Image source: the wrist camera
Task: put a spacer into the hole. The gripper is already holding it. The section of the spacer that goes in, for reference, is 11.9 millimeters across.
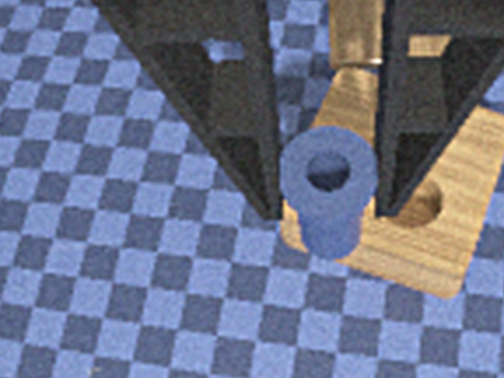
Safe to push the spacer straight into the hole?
Not yet. Tilt the spacer's rear end 5.9° to the far side, pivoting on its tip. Move the spacer 14.7 mm right and 8.8 mm to the far side. Then push it straight in.
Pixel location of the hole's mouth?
[410, 198]
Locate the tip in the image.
[331, 230]
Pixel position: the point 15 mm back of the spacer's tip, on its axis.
[329, 201]
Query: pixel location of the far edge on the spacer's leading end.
[333, 201]
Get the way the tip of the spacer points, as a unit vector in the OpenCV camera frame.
[0.00, 0.30, 0.95]
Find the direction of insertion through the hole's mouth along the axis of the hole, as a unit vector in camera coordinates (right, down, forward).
[0.00, 0.39, 0.92]
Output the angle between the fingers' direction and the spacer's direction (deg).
5.9
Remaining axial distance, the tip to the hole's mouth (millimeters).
0.8 mm
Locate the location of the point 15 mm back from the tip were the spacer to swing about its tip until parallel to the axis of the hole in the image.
[330, 193]
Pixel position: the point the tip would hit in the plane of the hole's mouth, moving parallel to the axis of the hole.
[331, 232]
